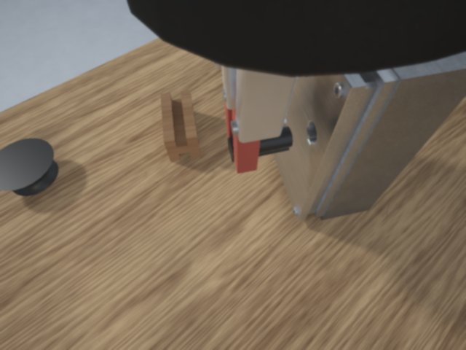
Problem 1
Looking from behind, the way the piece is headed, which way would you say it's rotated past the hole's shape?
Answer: Counterclockwise.

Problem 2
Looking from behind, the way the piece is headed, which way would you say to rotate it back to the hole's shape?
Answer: Clockwise.
